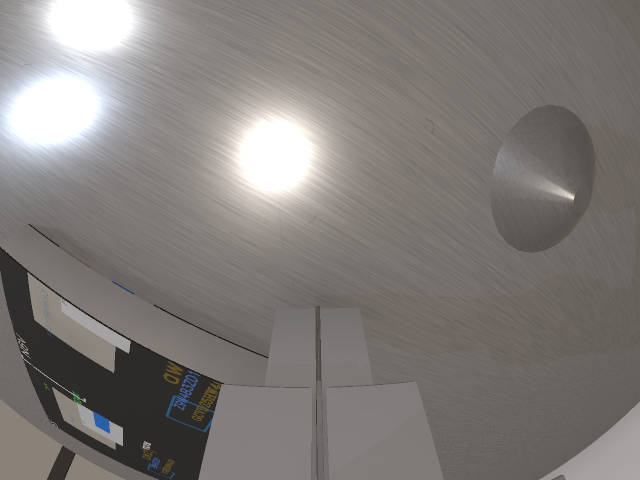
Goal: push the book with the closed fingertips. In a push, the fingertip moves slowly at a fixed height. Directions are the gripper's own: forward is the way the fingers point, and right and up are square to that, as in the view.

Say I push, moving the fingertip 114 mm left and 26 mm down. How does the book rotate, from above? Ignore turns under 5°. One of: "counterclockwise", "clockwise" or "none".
counterclockwise

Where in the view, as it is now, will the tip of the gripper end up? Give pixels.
(101, 349)

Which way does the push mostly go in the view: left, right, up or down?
left

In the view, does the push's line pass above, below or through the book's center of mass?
Above it

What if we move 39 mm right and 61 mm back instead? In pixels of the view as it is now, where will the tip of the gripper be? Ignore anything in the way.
(470, 468)

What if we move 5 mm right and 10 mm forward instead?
(329, 310)
